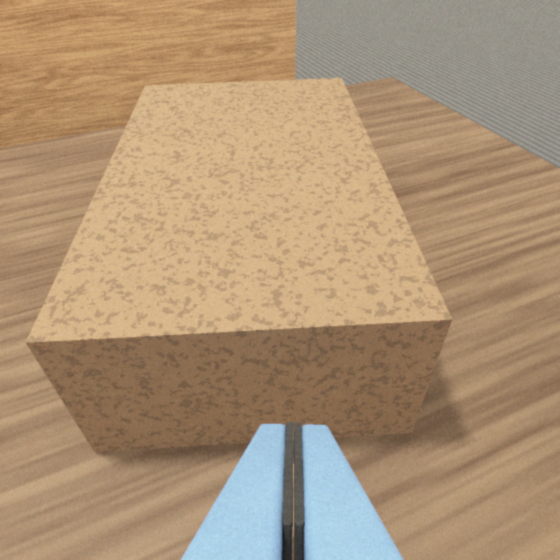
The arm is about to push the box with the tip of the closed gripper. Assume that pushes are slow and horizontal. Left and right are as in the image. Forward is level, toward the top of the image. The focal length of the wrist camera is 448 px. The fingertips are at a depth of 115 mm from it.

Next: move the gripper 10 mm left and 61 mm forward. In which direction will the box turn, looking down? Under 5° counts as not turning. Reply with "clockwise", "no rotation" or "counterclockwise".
no rotation

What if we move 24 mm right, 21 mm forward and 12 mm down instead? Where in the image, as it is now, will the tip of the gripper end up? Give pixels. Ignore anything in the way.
(369, 393)

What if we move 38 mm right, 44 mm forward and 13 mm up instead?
(414, 281)

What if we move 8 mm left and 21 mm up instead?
(258, 391)

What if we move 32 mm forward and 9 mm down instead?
(291, 356)

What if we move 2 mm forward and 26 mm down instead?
(293, 472)

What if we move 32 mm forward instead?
(291, 339)

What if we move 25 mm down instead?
(293, 479)

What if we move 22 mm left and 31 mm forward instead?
(221, 343)
